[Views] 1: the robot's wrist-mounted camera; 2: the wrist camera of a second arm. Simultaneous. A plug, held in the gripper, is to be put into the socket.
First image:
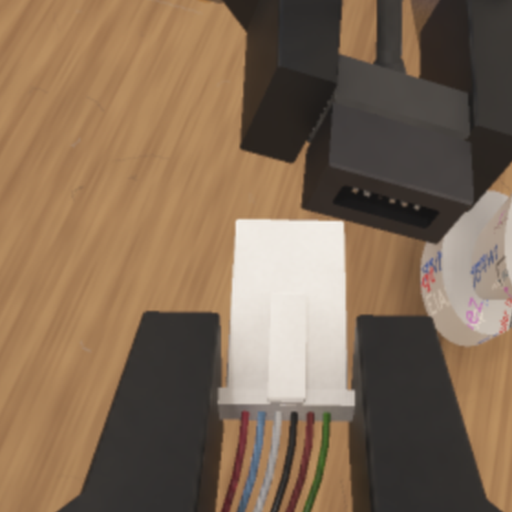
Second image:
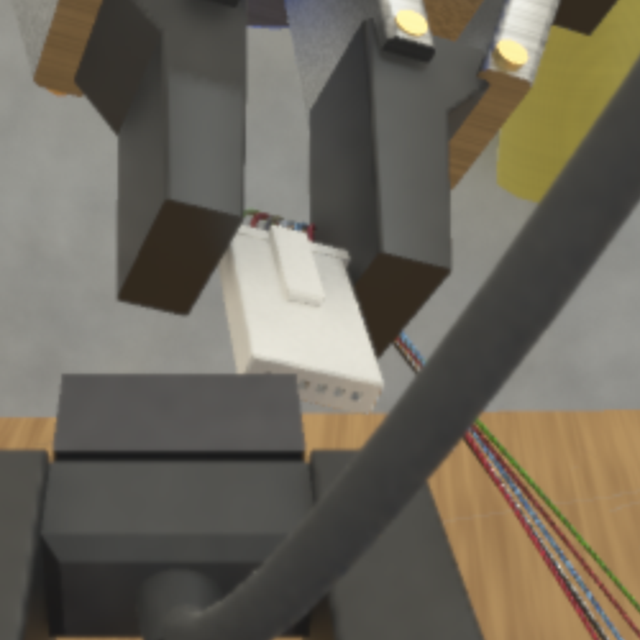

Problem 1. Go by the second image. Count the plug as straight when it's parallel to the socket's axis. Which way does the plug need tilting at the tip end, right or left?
Left

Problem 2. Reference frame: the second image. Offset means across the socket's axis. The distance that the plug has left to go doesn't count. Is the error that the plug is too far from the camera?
Yes

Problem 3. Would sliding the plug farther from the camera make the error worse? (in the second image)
Yes

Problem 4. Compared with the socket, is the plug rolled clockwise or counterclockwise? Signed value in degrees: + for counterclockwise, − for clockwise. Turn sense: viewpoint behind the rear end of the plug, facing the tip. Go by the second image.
18

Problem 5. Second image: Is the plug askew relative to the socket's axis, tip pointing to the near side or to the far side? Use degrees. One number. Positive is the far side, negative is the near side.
1

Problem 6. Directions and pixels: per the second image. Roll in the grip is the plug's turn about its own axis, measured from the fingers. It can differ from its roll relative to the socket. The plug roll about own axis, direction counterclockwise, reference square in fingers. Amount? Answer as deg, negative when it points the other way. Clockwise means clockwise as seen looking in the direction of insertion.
0

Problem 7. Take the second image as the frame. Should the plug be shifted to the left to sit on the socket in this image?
Yes

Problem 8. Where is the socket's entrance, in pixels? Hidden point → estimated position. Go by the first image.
(386, 207)

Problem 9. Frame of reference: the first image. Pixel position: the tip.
(290, 228)

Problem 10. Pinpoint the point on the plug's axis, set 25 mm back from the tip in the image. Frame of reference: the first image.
(286, 395)

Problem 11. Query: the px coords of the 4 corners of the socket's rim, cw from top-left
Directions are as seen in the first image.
(343, 184), (441, 211), (426, 229), (330, 203)

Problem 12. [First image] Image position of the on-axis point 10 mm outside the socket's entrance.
(384, 264)

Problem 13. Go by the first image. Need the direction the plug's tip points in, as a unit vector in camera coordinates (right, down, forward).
[0.00, -0.79, 0.61]

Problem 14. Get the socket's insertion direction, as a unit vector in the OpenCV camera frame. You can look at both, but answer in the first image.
[0.07, -0.78, 0.63]

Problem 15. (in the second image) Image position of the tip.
(312, 386)

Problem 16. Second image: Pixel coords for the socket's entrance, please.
(179, 420)

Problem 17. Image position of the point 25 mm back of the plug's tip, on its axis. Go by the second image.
(280, 261)

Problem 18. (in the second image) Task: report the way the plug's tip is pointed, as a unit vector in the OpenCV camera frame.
[0.07, 0.52, -0.85]

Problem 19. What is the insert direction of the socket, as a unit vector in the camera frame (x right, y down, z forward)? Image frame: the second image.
[0.00, 0.52, -0.85]

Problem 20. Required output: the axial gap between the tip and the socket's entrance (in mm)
7 mm

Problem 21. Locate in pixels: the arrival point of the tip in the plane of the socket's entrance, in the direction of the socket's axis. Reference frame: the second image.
(318, 429)

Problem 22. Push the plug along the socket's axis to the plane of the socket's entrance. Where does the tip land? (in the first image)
(294, 188)

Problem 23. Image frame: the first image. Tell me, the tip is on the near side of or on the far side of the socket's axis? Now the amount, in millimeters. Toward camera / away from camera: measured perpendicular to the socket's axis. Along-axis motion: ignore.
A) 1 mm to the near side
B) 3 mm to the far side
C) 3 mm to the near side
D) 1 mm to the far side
C

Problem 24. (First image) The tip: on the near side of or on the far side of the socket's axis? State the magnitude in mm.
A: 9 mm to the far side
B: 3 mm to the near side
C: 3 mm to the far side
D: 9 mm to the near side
B
